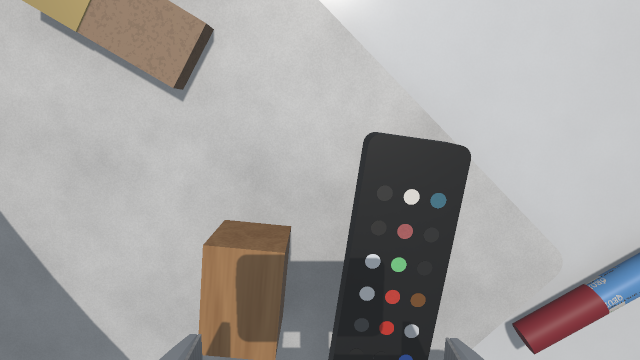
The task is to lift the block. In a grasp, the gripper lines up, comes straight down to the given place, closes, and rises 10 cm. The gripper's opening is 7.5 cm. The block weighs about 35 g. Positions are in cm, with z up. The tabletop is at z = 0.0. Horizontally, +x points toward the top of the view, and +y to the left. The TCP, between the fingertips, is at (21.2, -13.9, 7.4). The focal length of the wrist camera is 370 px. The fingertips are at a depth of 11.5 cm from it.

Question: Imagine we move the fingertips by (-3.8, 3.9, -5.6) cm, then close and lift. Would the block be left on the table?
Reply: Yes

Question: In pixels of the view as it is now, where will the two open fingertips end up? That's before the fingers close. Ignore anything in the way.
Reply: (161, 346) and (319, 348)
